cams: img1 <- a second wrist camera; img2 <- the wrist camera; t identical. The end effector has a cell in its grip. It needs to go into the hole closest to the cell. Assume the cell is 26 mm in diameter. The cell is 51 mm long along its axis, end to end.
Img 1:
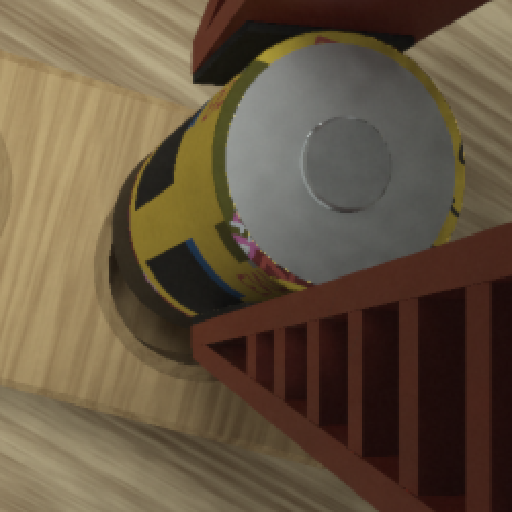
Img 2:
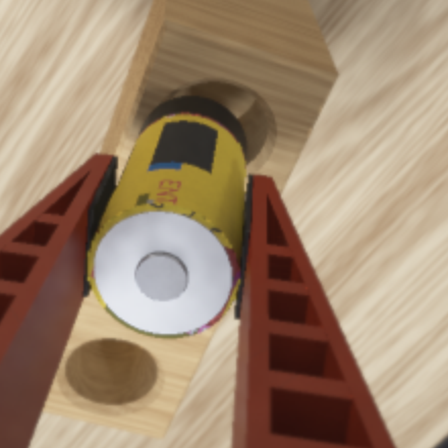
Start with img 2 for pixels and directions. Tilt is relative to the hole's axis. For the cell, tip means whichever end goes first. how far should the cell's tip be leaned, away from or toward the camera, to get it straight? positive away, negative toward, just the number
-9°

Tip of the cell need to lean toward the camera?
Yes

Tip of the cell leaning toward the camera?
No

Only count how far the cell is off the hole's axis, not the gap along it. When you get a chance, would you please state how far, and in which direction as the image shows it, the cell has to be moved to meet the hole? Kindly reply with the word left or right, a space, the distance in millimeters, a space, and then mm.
right 4.9 mm

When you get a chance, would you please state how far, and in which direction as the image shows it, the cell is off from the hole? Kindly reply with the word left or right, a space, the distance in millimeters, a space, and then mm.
left 4.9 mm

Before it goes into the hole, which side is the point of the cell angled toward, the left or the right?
It's angled toward the right.
